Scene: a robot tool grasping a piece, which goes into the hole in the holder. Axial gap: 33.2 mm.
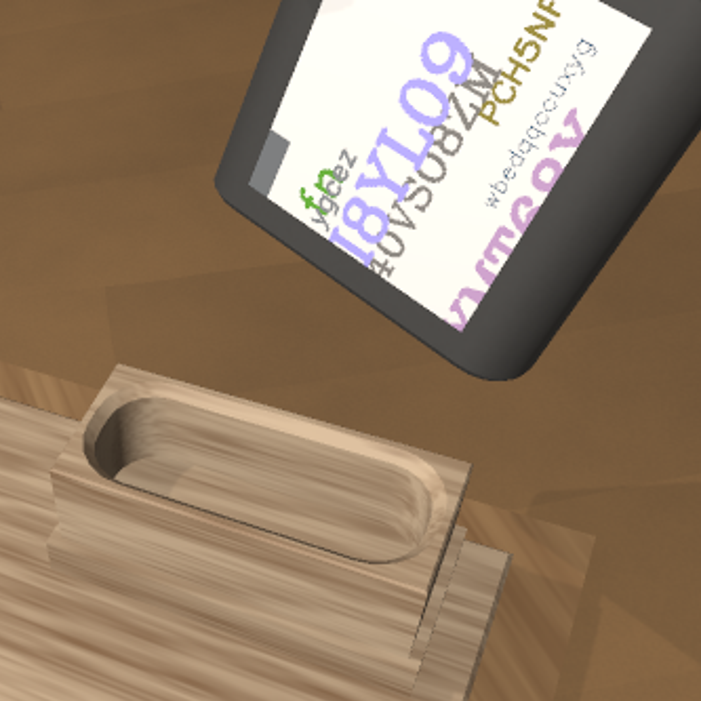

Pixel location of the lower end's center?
[365, 270]
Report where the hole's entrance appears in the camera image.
[257, 466]
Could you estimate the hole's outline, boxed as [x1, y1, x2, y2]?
[93, 389, 434, 553]
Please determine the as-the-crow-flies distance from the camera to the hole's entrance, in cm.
17.3 cm
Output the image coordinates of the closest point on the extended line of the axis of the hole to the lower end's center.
[267, 308]
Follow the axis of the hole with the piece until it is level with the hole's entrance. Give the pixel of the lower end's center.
[340, 431]
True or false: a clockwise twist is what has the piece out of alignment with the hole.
True
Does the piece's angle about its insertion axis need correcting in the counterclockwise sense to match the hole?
Yes.
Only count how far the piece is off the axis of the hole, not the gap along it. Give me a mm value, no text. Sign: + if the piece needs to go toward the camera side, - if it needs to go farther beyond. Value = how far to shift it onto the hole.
8.9
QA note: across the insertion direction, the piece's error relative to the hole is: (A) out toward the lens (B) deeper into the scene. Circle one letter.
B
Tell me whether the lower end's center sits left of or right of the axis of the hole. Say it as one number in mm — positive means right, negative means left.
12.4
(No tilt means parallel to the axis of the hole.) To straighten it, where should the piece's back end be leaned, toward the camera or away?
It should be leaned toward the camera.
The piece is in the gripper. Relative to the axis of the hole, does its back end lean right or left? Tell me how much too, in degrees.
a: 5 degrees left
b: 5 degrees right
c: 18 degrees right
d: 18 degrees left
c
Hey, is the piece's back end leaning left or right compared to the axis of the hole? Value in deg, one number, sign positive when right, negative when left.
18
